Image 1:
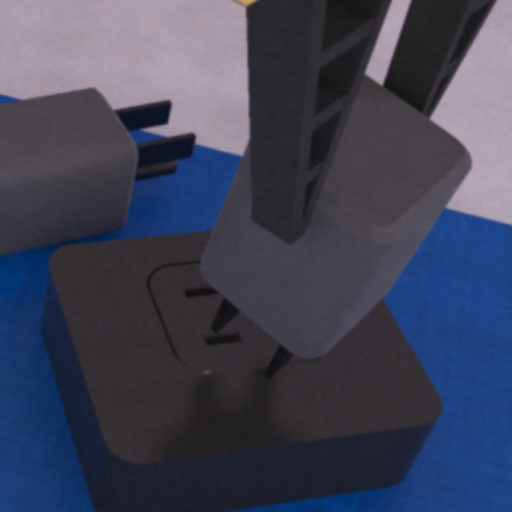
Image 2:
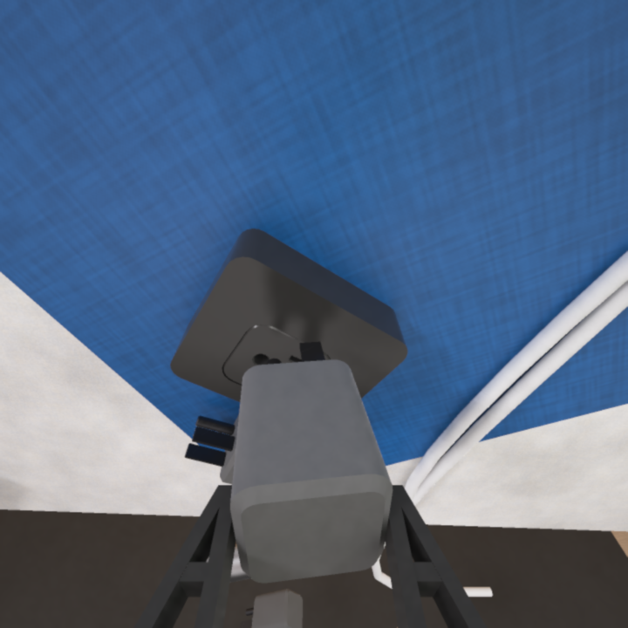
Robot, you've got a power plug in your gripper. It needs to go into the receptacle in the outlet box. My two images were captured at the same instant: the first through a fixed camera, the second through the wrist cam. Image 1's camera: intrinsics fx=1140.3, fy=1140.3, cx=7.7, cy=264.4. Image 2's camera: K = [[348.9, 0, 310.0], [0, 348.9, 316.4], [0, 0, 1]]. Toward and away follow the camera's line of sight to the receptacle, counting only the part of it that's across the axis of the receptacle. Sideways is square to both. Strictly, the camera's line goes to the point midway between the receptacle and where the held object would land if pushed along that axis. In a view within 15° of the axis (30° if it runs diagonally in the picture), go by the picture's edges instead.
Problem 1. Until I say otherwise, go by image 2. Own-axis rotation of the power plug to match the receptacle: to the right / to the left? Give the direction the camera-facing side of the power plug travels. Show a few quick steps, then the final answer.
Across its tip, its midline runs from [266, 364] to [319, 360]
Matched to the receptacle, that would run from [270, 351] to [315, 372]
So it's rolled about 33° to the left
Answer: right

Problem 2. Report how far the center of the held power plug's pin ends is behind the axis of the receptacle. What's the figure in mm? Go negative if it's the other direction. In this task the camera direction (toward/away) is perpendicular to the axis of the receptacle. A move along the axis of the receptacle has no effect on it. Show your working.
Image 2: tip at [293, 362], receptacle at [276, 367]
Image 1: tip at [266, 328], receptacle at [236, 311]
Let g be the gap along the axis, d the offset away from image 2's camera, and s the offset to the right in image 2
s ≈ 5.3 mm
In image 2 it looks -2.0 mm out along the axis: 0.7 g + 0.71 d - 0.02 s = -2.0
In image 1 it looks 6.2 mm across the axis (right is positive): -0.86 d - 0.52 s = 6.2
Solving: g = 7.9 mm, d = -10.4 mm
Answer: -10.4

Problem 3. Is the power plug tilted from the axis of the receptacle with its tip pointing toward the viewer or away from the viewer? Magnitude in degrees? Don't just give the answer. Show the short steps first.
If it were straight, the power plug would be seen about 44° from end-on
It's seen about 35° from end-on
Its tail end leans 44 - 35 = 9° toward the viewer, so its tip points away from the viewer
Answer: 9° away

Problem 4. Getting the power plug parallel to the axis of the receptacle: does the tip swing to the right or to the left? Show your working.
Tip at [293, 362]
50 mm back along its center line: [312, 522]
If it were straight, that would be at [282, 545]
The difference has a component of 25.8 px to the right
At about 5.4 px/mm, that's 25.8 / 5.4 = 4.8 mm
Its tail end leans asin(4.8 / 50) = 6° that way, so its tip points to the left
Answer: right
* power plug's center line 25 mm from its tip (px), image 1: [307, 252]
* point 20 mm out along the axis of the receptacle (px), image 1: [258, 238]
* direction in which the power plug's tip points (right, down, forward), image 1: [-0.09, 0.56, 0.83]
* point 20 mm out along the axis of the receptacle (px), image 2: [271, 415]
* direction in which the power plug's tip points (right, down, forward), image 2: [-0.11, -0.46, 0.88]
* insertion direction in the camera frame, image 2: [0.00, -0.59, 0.81]
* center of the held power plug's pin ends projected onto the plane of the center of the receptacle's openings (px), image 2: [294, 345]
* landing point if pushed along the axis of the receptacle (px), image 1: [257, 356]
